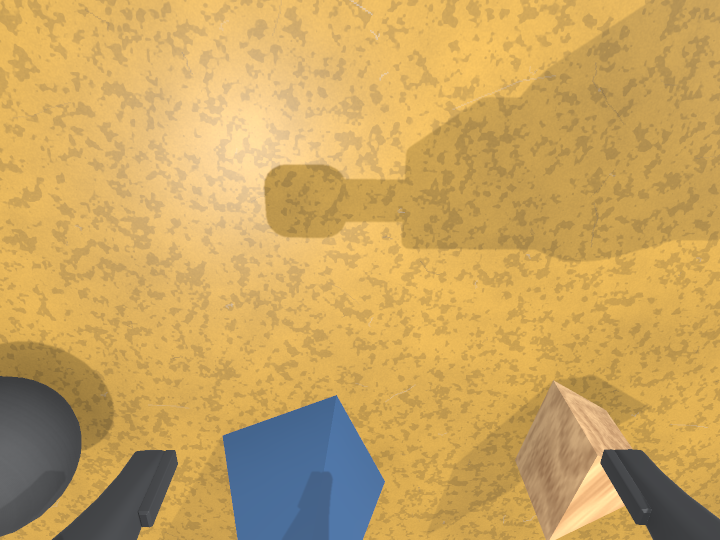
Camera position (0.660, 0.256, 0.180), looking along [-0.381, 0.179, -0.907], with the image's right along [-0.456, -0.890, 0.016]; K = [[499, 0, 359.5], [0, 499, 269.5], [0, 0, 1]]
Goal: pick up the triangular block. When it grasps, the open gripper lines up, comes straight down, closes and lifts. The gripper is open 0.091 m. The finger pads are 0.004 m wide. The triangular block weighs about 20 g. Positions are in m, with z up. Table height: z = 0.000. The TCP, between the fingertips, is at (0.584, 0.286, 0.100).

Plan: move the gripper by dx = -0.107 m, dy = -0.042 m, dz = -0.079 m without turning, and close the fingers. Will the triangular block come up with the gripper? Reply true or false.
true

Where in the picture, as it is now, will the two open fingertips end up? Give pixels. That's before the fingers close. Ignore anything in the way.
(468, 447) and (680, 447)

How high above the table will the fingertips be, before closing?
0.021 m

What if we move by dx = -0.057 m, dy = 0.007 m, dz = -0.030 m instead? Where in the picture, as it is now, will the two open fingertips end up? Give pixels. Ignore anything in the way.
(297, 511) and (585, 510)
